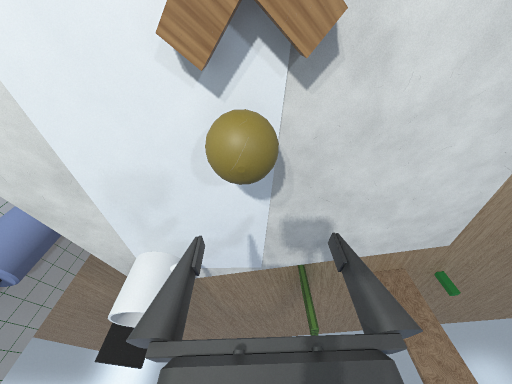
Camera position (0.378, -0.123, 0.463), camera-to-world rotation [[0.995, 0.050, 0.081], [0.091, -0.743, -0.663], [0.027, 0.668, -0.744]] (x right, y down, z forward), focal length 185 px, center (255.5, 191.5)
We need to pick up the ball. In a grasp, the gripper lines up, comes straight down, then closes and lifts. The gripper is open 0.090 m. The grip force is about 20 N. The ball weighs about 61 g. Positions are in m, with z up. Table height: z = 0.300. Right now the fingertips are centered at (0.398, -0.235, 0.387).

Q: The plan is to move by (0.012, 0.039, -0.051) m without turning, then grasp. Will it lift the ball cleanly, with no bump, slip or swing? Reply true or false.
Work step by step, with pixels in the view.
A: Open fingertips: (226, 155) and (340, 153)
Their height above the table: 0.036 m
Way in: a finger hits the ball at (222, 164).
Answer: false
